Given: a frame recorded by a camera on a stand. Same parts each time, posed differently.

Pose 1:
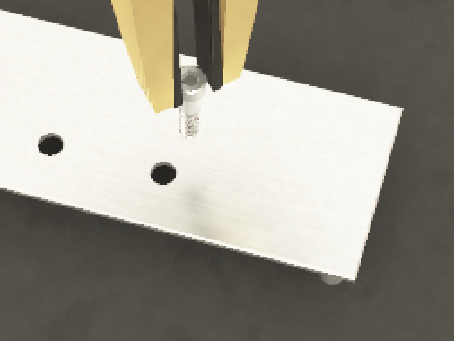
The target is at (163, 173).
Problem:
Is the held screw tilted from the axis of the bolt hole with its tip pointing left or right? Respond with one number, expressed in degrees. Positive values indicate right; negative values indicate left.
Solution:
-2
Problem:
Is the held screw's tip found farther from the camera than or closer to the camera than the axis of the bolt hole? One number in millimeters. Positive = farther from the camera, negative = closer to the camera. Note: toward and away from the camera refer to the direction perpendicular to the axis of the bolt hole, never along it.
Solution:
2.7
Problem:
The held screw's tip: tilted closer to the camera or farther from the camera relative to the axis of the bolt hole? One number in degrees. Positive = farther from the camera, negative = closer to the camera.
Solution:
3
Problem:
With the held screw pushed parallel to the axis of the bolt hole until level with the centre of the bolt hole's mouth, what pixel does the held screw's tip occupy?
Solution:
(190, 159)

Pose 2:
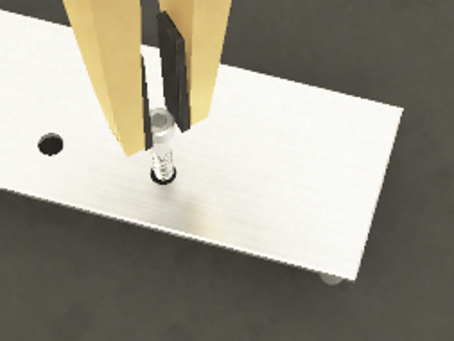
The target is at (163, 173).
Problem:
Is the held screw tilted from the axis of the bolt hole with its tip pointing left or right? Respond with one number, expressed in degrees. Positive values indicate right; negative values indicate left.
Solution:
0
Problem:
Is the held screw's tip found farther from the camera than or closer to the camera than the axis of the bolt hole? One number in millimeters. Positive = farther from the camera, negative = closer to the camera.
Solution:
0.2
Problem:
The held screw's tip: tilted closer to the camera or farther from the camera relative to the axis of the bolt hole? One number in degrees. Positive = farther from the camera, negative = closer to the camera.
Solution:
0
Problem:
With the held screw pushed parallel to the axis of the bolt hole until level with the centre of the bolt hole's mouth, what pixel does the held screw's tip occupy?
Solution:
(163, 172)

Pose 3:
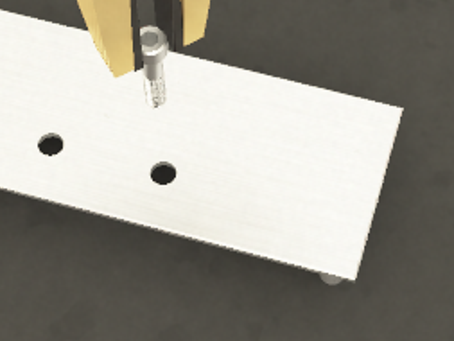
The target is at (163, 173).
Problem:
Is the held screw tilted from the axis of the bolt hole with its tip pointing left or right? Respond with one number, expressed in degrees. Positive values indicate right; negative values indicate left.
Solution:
0
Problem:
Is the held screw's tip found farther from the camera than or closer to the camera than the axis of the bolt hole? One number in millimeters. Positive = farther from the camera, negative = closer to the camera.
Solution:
0.0
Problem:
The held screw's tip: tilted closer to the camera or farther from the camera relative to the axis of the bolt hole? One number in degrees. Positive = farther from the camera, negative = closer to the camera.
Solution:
0
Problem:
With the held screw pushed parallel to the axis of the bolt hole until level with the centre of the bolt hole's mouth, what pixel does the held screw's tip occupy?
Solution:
(163, 173)

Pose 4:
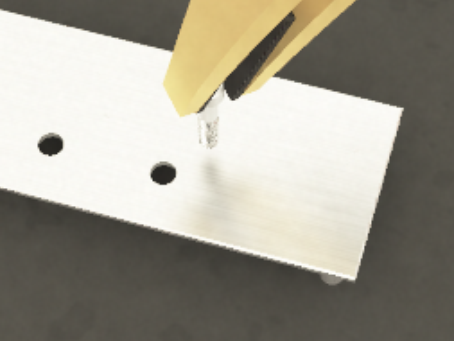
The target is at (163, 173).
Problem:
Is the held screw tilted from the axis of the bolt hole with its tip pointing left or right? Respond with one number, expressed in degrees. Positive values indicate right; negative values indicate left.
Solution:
-1
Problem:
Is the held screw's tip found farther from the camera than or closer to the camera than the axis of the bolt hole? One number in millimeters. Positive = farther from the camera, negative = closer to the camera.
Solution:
4.0
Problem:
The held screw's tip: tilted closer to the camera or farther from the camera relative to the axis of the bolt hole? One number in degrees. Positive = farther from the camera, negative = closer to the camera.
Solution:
-2
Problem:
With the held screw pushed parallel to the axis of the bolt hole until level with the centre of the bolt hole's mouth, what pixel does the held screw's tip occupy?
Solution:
(209, 152)

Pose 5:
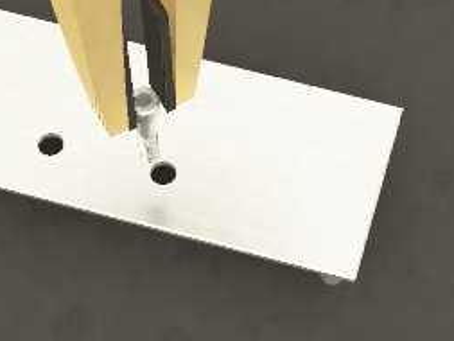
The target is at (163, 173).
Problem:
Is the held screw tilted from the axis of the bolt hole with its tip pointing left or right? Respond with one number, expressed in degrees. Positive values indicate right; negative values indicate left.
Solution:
0
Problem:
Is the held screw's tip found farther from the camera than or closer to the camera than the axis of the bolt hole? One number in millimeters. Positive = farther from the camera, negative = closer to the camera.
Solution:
-1.8
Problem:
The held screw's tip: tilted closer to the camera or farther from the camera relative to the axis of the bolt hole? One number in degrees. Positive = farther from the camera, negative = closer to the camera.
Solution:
-1
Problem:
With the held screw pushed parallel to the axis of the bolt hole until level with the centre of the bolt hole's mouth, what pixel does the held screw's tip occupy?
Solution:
(152, 181)

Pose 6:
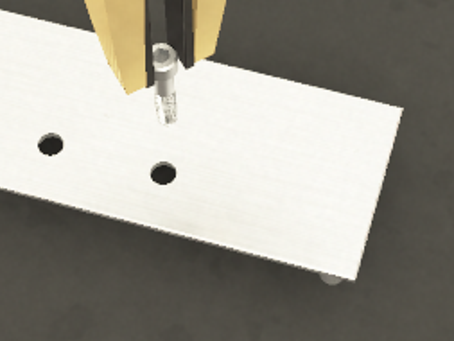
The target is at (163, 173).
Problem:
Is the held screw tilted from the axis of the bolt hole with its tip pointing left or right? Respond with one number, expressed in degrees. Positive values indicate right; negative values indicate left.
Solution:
1
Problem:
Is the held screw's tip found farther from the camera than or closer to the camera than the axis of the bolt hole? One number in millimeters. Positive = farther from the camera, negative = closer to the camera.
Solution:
-0.4
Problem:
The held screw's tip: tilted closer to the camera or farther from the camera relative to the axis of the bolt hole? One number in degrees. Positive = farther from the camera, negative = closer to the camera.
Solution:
-2
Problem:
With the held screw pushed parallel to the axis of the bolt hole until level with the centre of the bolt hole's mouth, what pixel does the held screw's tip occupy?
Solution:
(172, 174)

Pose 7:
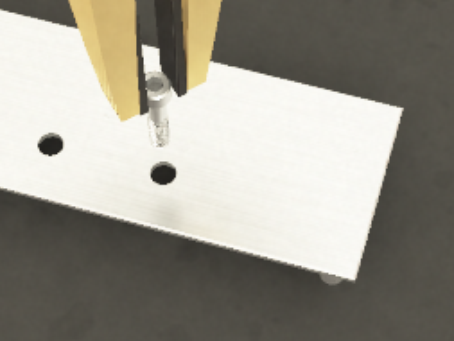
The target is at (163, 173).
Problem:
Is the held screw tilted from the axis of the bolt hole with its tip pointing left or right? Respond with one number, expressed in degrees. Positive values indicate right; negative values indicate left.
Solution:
0
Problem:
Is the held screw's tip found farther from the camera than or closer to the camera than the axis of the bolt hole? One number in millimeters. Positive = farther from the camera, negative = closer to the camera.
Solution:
0.0
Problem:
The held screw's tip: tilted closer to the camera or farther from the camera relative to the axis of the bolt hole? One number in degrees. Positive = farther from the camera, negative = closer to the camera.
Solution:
0
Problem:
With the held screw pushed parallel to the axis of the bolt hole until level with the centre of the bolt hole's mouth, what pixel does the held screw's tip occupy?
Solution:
(163, 173)

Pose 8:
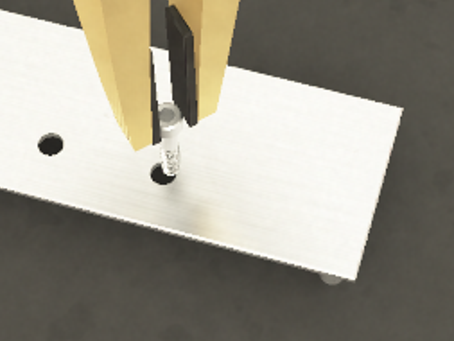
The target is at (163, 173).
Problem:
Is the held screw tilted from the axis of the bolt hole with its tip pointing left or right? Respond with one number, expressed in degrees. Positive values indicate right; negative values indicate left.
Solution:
0
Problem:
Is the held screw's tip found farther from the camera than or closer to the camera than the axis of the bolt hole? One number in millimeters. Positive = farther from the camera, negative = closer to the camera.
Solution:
0.2
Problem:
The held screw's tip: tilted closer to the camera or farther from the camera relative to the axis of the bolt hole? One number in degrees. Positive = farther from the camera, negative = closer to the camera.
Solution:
0
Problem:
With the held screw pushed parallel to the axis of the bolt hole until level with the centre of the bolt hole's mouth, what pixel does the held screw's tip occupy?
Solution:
(171, 171)
